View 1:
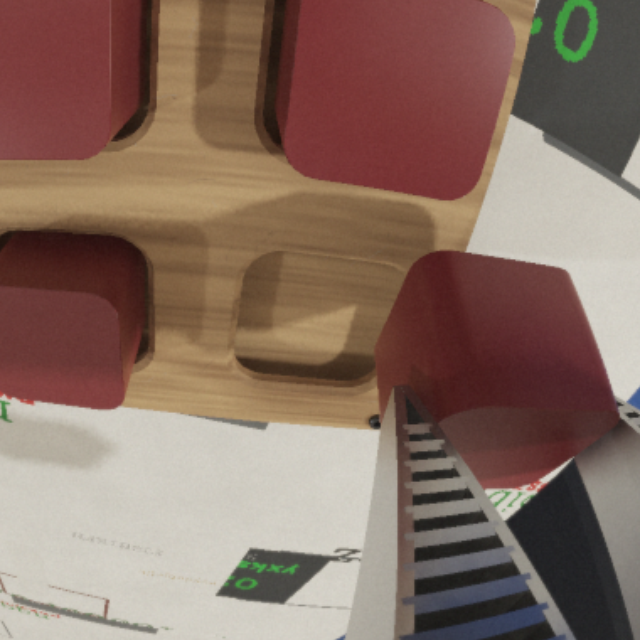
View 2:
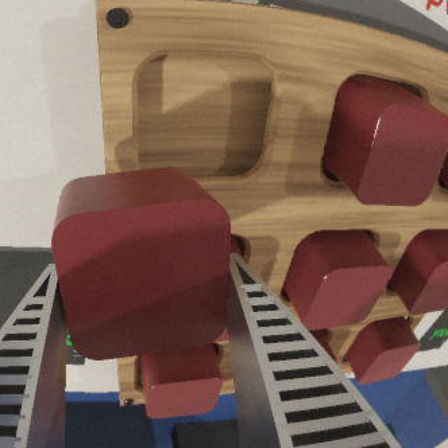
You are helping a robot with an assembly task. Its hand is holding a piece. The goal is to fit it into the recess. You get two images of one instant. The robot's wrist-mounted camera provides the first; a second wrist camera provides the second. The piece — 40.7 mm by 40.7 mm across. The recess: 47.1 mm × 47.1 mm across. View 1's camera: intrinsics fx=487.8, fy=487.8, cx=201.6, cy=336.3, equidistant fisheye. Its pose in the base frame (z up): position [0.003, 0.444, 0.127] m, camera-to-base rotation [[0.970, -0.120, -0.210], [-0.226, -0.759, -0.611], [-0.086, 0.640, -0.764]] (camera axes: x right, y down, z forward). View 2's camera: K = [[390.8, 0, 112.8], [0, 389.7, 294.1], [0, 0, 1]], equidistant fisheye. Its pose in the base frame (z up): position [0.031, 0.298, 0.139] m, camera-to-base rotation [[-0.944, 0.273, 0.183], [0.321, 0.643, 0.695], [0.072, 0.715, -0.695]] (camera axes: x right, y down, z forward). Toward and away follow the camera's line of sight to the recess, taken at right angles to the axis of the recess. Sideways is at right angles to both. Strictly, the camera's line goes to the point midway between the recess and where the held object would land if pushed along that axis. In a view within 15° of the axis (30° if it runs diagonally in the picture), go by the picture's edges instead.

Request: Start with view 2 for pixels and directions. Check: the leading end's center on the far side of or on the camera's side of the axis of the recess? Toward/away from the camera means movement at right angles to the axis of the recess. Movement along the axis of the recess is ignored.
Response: far side
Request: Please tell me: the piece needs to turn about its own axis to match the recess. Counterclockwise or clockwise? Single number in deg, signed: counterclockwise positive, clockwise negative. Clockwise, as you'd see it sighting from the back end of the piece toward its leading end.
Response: -3
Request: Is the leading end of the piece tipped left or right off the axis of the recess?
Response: left
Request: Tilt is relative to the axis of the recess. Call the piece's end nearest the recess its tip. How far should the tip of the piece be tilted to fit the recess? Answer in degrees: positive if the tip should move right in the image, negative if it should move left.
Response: +6°
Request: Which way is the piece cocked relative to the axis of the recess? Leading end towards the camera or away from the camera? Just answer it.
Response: away
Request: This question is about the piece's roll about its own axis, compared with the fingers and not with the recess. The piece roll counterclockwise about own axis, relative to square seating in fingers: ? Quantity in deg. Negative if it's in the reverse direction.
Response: 1
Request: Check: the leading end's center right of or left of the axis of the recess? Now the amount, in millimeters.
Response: 36.8 mm left
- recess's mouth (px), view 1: x=319, y=331
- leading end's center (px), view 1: x=471, y=318
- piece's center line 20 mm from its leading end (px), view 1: x=488, y=395
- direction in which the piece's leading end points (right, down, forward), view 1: [0.11, -0.82, 0.57]
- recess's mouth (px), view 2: x=208, y=123
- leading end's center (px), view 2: x=131, y=234
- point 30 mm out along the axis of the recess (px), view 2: x=238, y=164
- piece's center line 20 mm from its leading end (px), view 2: x=139, y=262
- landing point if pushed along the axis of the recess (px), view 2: x=124, y=195
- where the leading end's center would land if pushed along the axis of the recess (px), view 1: x=441, y=264
